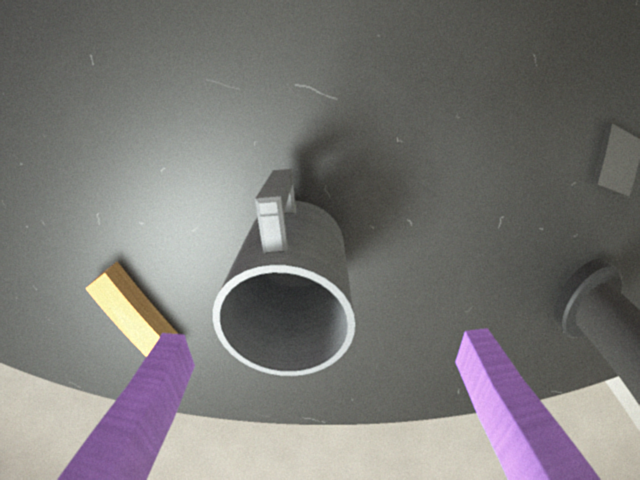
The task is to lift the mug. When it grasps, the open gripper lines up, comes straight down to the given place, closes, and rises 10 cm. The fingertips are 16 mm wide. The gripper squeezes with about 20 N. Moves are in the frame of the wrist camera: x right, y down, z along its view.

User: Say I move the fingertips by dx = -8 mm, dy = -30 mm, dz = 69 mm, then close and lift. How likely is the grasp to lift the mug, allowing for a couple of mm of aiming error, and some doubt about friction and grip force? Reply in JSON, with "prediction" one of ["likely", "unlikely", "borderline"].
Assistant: {"prediction": "likely"}
